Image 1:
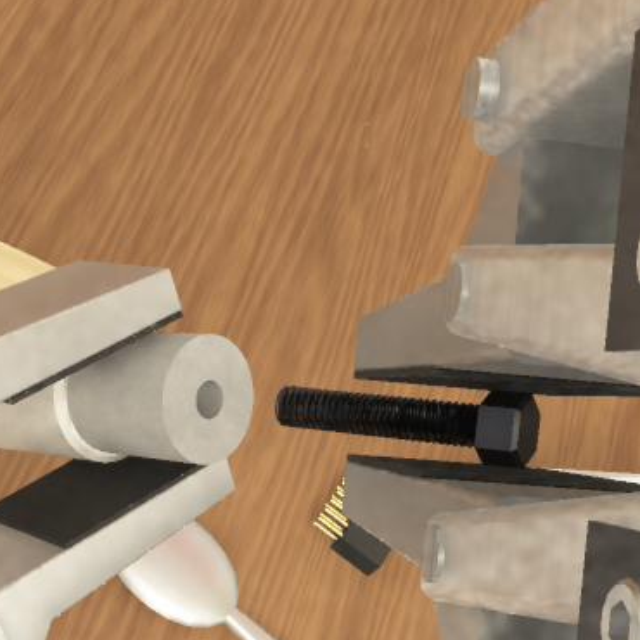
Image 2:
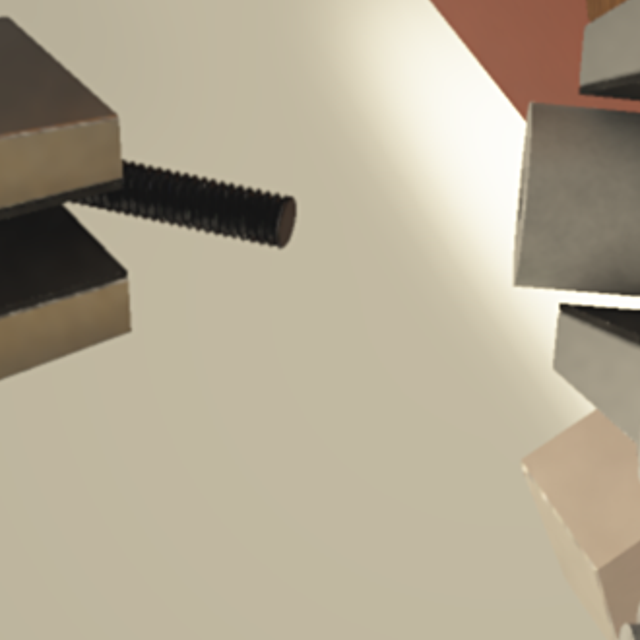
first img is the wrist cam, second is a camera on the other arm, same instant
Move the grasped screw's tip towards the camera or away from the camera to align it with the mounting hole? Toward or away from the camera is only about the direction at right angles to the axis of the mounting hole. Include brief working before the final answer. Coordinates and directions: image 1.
Image 1: tip at [284, 405], mounting hole at [209, 399]
Image 2: tip at [288, 223], mounting hole at [521, 194]
Let g be the gap along the axis, d the offset away from image 1's camera, and s the offset downward in image 1
s ≈ 0.0 mm
In image 1 it looks 8.9 mm out along the axis: 0.72 g + 0.69 d = 8.9
In image 2 it looks 20.5 mm out along the axis: 1.0 g + 0.04 d - 0.02 s = 20.5
Solving: g = 20.9 mm, d = -8.9 mm
=> Away

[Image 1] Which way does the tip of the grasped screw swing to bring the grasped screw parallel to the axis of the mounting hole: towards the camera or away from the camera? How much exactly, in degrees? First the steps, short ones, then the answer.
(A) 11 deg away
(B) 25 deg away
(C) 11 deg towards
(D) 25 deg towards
If it were straight, the grasped screw would be seen about 50° from end-on
It's seen about 61° from end-on
Its back end leans 61 - 50 = 11° away from the camera, so its tip points towards the camera
=> A
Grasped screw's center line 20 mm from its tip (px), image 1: [440, 422]
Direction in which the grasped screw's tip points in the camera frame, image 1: [-0.87, -0.13, 0.47]
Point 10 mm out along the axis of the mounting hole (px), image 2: [416, 184]
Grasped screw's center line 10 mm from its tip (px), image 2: [182, 199]
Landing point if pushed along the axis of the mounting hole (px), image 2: [521, 244]
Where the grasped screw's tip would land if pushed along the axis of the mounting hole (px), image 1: [161, 395]

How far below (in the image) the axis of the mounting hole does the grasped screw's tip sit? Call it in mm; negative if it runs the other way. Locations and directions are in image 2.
4.5
